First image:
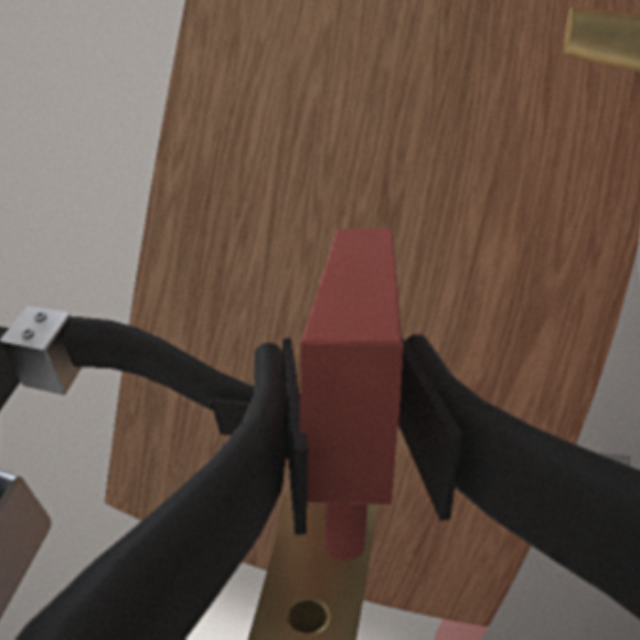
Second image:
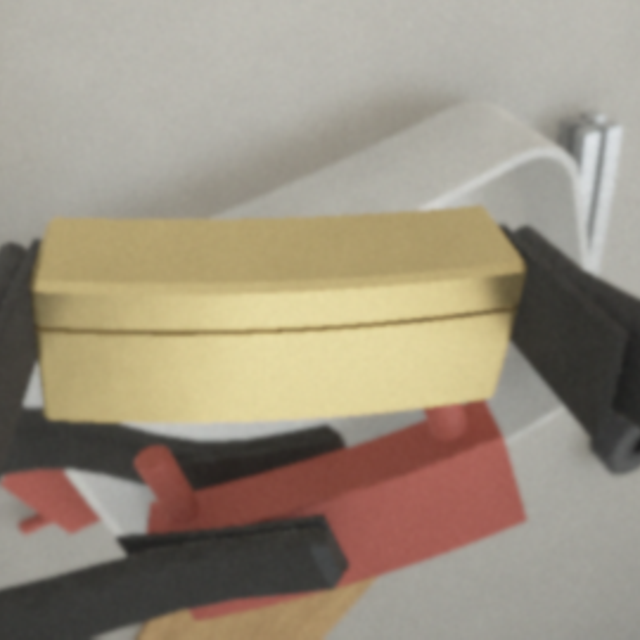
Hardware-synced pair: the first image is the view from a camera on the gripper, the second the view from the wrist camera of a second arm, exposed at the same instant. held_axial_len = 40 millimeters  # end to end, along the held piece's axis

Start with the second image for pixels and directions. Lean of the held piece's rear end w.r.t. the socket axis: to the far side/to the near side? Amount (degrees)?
Near side, 4.6°
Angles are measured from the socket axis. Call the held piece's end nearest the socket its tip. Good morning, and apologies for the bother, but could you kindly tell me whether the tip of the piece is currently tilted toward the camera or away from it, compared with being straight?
Away
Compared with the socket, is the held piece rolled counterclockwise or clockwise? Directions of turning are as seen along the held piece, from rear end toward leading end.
Counterclockwise
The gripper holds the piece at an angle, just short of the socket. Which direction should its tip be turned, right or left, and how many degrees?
Right, 23.5 degrees
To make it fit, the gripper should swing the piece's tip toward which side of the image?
Right
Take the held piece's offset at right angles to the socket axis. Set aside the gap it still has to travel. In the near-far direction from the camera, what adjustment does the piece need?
Move it nearer the camera.
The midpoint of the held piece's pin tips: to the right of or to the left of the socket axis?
Right
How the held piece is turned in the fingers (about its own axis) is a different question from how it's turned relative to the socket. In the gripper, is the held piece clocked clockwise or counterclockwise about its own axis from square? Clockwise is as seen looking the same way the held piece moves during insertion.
Clockwise
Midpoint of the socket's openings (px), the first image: (330, 510)
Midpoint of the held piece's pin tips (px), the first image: (353, 469)
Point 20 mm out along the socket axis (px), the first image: (344, 458)
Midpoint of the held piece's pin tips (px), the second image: (287, 417)
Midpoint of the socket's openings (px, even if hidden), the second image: (271, 378)
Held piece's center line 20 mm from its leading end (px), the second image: (325, 496)
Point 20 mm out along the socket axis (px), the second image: (263, 464)
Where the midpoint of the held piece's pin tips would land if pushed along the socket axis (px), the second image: (292, 367)
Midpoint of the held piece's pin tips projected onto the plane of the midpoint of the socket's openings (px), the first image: (345, 497)
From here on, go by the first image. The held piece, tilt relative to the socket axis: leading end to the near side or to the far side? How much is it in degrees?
Near side, 21.8°
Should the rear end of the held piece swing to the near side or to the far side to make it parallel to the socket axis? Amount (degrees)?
Near side, 21.8°
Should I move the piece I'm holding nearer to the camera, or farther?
I should move it nearer.
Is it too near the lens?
No
